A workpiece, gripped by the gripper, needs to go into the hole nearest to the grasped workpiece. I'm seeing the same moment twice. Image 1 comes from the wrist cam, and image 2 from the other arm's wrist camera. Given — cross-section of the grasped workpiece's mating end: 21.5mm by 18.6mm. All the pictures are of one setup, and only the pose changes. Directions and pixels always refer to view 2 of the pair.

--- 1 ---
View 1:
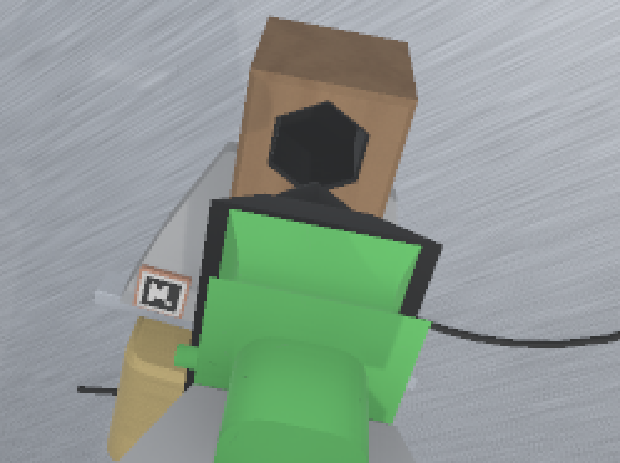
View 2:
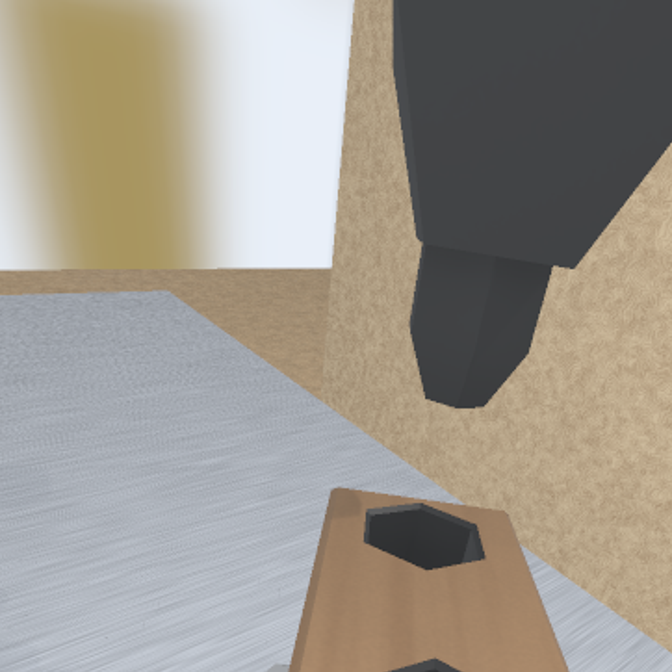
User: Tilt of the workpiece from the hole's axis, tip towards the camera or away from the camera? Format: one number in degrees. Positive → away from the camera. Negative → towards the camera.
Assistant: 0.0
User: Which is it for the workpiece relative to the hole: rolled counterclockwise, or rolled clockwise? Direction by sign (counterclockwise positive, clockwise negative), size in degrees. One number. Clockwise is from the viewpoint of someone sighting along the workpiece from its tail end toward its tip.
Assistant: 0.0

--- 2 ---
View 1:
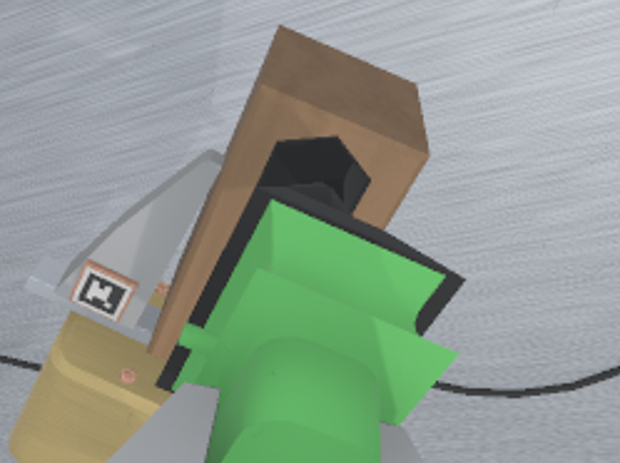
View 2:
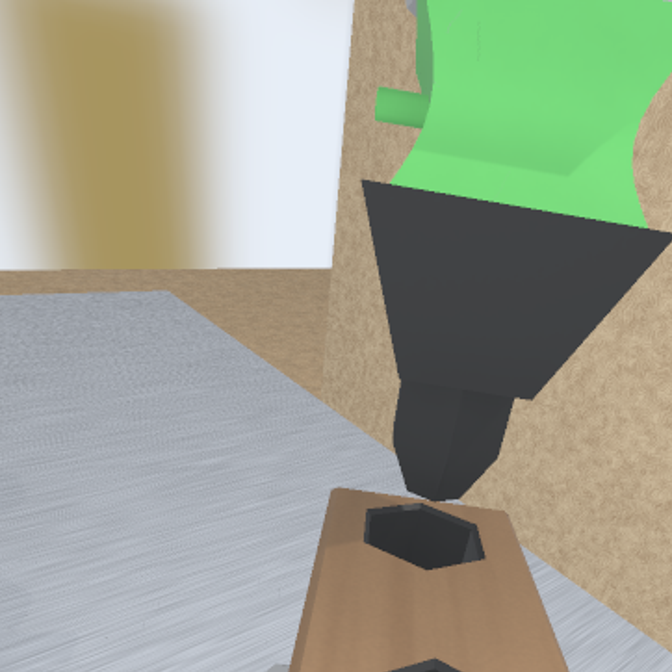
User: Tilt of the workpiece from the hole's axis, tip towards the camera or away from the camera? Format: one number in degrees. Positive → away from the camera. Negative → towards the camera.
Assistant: 0.0
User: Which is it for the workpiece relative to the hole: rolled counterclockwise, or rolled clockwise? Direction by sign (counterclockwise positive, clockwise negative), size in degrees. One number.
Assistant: -1.6
